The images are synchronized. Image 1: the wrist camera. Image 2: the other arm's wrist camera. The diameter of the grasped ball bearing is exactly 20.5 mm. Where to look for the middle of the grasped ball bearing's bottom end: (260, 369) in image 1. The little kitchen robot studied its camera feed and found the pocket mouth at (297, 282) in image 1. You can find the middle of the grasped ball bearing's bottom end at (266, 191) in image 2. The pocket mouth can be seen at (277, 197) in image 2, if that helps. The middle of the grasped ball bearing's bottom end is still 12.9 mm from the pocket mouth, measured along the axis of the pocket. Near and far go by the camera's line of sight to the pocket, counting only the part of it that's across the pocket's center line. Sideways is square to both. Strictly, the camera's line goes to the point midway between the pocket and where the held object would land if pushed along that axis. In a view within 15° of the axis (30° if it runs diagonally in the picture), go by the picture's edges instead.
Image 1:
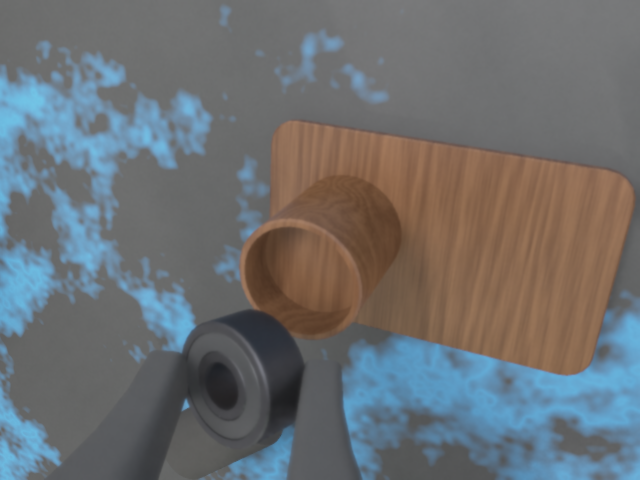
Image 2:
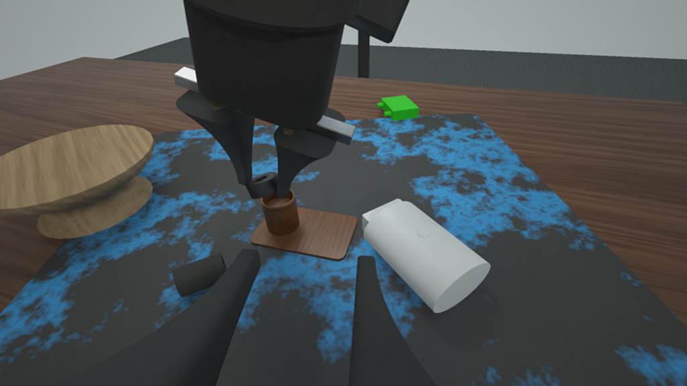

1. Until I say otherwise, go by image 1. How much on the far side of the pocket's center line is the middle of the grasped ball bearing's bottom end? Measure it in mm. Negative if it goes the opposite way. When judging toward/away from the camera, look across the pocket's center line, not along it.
9.0
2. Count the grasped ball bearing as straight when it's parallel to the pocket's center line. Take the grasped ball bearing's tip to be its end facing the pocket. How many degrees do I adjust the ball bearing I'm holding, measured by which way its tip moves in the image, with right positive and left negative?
-21°
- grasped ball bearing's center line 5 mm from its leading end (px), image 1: (238, 378)
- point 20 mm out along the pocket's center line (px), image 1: (244, 339)
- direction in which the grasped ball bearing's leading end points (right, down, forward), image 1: [0.64, -0.14, 0.76]
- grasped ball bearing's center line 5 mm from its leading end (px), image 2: (263, 184)
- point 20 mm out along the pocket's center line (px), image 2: (272, 172)
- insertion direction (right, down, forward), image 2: [0.04, 0.78, 0.62]
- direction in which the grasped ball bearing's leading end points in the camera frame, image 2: [0.30, 0.87, 0.39]
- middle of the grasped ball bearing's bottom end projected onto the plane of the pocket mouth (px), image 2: (270, 206)
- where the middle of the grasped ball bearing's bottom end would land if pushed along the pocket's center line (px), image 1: (292, 331)
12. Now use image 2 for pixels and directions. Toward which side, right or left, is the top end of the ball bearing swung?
left
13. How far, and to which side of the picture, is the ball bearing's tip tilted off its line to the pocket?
11° to the right
